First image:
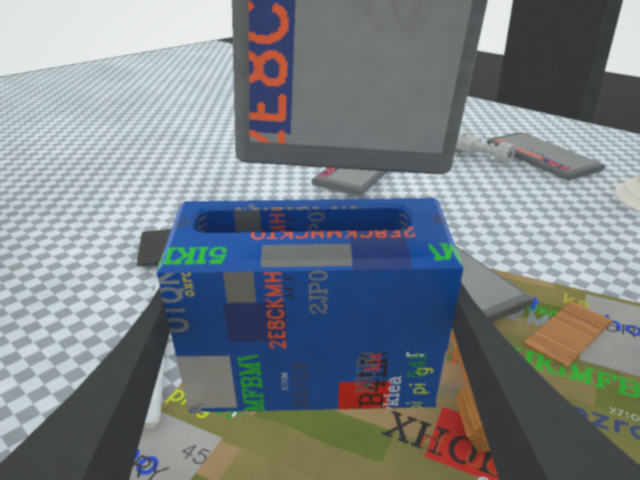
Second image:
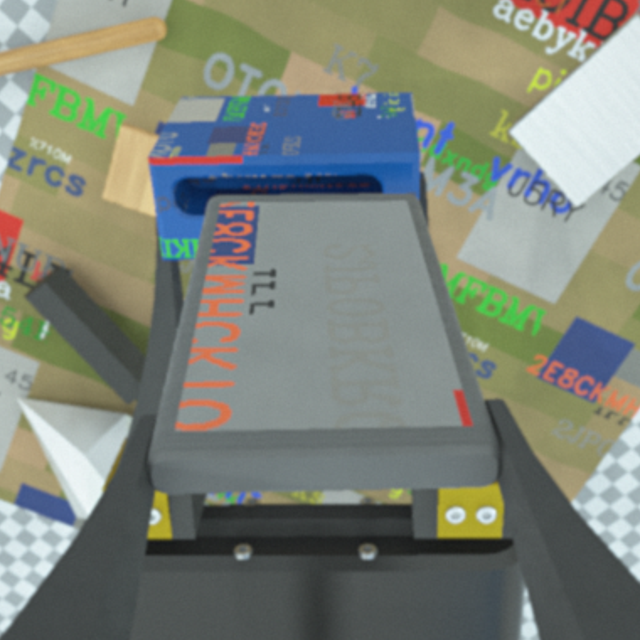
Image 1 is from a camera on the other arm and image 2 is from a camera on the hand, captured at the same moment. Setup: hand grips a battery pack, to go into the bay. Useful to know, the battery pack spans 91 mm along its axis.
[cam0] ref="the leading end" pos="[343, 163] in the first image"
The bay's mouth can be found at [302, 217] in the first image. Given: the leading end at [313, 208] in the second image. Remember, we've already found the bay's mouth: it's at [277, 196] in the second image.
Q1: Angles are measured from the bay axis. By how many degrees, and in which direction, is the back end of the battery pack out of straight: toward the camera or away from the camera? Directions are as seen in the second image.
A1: 3°, toward the camera

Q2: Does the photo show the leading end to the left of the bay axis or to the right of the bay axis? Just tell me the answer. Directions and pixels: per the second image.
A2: Right

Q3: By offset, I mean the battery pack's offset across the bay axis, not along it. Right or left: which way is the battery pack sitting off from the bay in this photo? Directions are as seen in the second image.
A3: right

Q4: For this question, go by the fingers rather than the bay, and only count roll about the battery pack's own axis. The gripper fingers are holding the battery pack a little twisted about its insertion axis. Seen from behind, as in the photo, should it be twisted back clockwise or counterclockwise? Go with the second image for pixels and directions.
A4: Counterclockwise

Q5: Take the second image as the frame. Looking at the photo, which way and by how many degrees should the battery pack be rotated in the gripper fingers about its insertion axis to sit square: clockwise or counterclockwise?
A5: counterclockwise, 2°

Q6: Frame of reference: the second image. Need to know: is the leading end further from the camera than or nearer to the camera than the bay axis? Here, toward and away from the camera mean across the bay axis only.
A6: Nearer

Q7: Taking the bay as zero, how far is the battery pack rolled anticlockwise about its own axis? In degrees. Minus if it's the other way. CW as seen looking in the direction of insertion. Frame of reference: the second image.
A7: -2

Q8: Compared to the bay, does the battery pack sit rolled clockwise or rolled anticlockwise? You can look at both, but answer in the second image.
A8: Clockwise

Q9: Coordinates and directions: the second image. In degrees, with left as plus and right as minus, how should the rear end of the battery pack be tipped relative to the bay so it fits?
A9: +3°
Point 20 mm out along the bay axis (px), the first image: [300, 131]
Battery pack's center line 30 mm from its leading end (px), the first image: [358, 7]
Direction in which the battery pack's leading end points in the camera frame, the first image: [-0.06, 0.83, 0.55]
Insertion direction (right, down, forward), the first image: [0.00, 0.80, 0.59]
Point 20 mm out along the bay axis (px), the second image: [269, 235]
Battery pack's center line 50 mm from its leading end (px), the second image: [318, 318]
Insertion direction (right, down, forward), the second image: [0.03, -0.55, 0.83]
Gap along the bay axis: 12 mm
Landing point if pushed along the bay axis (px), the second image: [316, 186]
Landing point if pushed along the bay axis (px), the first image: [342, 211]

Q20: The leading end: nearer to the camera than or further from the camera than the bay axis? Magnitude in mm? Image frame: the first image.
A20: Further, 2 mm
